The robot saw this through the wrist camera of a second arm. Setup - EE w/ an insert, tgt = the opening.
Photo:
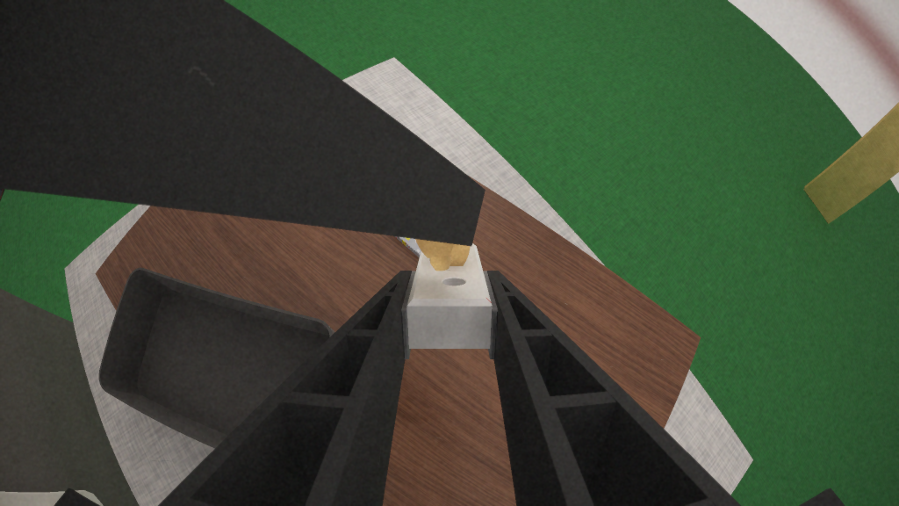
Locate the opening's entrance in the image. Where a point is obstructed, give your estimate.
(454, 281)
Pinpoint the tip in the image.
(442, 268)
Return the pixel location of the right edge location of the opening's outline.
(465, 281)
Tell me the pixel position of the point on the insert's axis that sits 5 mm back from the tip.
(439, 253)
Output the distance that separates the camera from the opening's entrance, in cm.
12.4 cm
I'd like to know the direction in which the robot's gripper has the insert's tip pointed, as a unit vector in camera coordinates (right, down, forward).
[0.15, 0.95, 0.28]
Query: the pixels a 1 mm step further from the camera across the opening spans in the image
1.1
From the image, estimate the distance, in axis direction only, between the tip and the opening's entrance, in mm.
6
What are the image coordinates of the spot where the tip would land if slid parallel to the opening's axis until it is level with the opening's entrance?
(442, 284)
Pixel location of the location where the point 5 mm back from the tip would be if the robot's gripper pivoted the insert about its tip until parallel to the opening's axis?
(442, 253)
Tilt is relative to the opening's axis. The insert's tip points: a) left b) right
b
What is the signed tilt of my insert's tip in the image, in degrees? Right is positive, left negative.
8.6°
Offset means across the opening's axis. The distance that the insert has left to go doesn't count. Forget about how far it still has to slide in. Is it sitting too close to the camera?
Yes
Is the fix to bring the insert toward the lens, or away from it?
Away from the lens, 3 mm.
